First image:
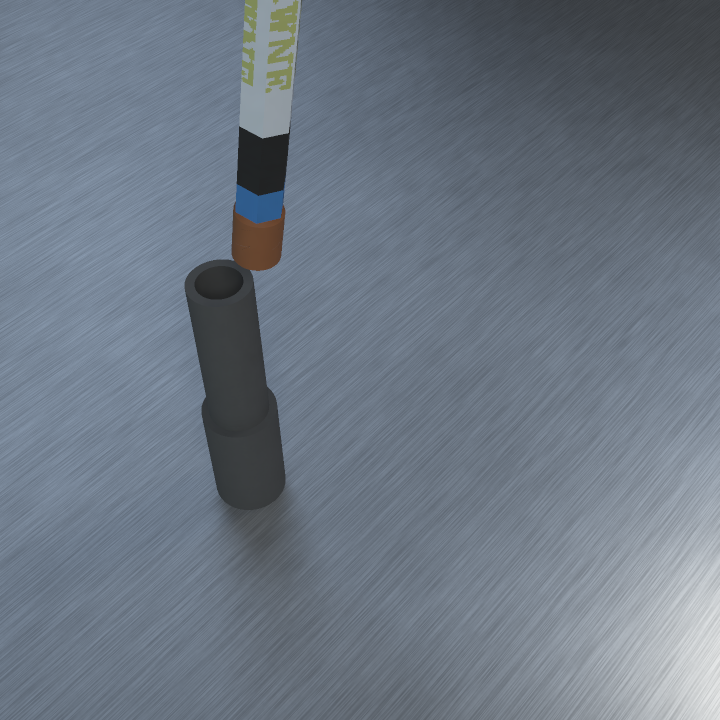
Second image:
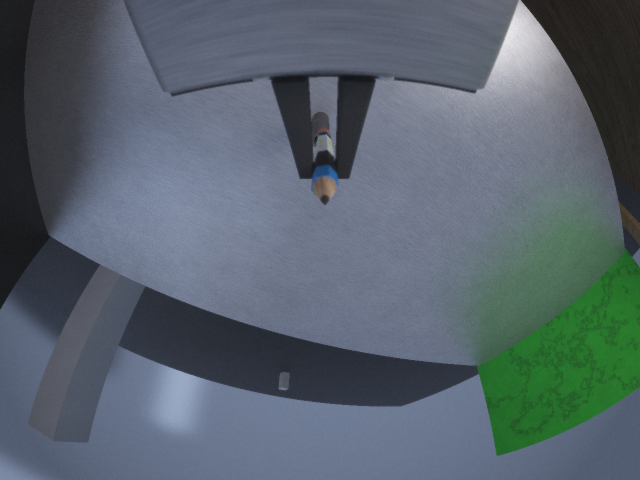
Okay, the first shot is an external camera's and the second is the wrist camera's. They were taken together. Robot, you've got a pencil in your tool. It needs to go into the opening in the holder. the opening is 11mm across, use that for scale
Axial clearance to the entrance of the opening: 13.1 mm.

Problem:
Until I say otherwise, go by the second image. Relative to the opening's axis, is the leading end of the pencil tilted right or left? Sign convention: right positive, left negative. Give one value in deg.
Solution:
0
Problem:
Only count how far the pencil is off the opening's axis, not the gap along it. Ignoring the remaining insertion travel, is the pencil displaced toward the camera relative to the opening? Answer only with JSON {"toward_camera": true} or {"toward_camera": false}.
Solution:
{"toward_camera": true}
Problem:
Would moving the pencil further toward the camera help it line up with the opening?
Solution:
No
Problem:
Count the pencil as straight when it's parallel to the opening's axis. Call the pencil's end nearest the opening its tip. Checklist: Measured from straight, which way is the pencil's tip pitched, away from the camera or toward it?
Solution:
The tip is pitched 8° away from the camera.
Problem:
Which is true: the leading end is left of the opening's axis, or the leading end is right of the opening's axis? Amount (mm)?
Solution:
3.4 mm right
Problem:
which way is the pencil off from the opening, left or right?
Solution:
right
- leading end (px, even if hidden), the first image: [256, 256]
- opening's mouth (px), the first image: [218, 282]
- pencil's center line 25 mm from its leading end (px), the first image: [262, 162]
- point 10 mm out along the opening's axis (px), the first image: [213, 249]
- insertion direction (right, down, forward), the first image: [0.01, 0.67, 0.74]
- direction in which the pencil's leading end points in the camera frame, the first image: [-0.13, 0.64, 0.76]
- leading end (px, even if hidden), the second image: [323, 133]
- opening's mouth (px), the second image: [319, 140]
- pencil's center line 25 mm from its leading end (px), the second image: [323, 138]
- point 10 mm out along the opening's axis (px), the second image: [319, 144]
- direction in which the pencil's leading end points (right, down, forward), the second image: [0.01, -0.55, 0.84]
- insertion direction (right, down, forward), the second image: [0.01, -0.66, 0.75]
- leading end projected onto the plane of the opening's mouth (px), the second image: [323, 129]
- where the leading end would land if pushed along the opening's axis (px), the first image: [261, 300]
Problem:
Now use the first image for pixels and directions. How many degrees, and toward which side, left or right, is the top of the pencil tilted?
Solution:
8 degrees, right
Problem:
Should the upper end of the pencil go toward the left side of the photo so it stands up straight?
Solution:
Yes
